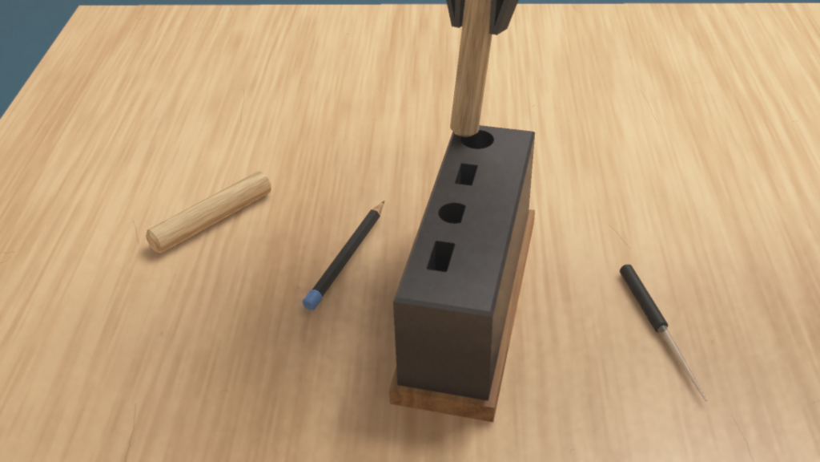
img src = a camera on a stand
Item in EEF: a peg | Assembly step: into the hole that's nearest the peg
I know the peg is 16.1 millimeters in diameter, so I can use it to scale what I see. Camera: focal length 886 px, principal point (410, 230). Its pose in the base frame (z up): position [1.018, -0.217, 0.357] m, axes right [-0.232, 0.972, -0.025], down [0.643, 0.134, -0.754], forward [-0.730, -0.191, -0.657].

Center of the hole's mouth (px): (477, 139)
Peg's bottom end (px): (463, 131)
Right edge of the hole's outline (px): (494, 139)
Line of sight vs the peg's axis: 62°
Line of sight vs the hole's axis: 55°
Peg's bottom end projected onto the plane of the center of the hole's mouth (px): (463, 134)
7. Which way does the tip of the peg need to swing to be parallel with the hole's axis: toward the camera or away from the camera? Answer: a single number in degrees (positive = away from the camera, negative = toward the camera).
6
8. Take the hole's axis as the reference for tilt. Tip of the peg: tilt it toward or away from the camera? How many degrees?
Away, 6°
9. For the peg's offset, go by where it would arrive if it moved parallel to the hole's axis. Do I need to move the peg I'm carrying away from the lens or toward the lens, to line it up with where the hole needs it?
I need to move it toward the lens.
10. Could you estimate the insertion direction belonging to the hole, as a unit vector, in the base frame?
[0.00, 0.00, -1.00]
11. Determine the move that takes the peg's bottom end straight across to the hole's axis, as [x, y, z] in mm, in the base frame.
[2.8, 8.2, 0.0]
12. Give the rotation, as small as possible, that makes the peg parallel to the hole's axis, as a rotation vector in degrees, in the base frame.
[5, 7, 0]
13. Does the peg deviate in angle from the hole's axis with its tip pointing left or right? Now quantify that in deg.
6° left
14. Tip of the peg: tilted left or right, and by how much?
Left by 6°
